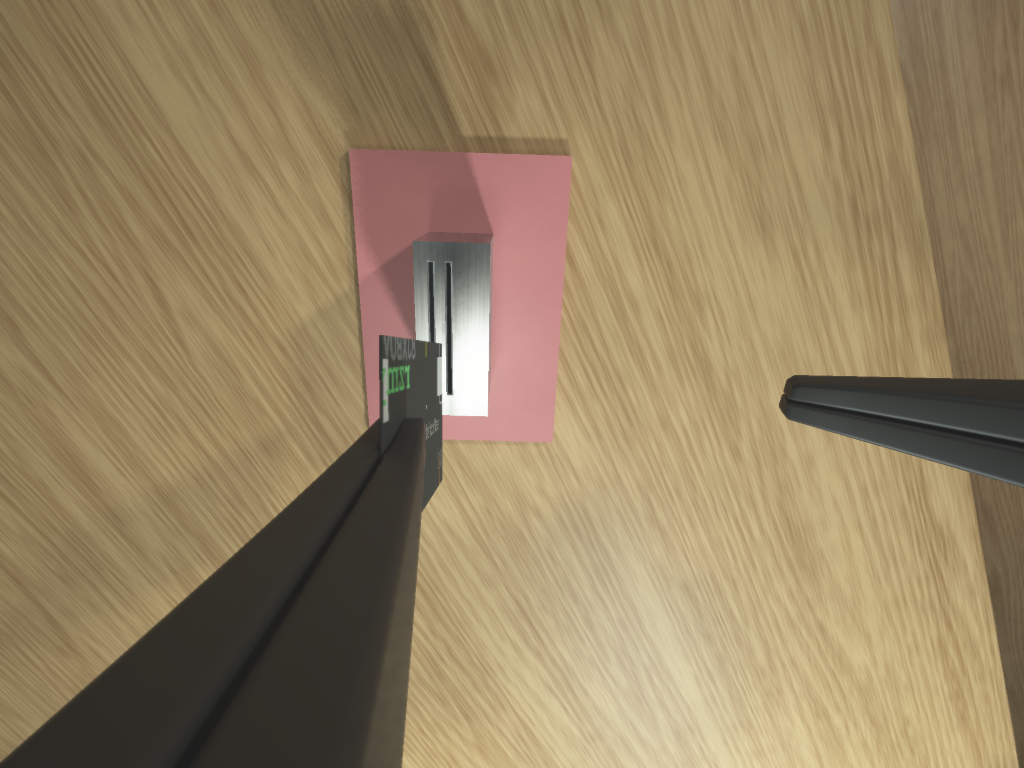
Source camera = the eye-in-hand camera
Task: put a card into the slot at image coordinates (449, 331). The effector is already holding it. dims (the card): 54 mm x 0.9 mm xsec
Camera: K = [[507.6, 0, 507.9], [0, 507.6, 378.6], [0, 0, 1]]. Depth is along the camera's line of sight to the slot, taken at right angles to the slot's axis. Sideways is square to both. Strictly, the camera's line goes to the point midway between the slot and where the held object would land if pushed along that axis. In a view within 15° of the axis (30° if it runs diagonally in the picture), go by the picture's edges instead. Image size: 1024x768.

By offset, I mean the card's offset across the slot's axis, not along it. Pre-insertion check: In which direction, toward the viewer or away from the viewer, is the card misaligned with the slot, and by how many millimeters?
Away from the viewer, 27.4 mm
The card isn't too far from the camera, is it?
Yes, it is.
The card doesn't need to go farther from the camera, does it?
No, it doesn't.
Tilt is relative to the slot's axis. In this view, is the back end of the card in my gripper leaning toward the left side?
Yes
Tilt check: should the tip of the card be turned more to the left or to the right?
left
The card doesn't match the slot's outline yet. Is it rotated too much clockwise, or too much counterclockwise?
It's rotated too much counterclockwise.
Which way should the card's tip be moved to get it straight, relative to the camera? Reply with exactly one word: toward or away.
toward
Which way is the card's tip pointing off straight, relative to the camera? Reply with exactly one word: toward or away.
away
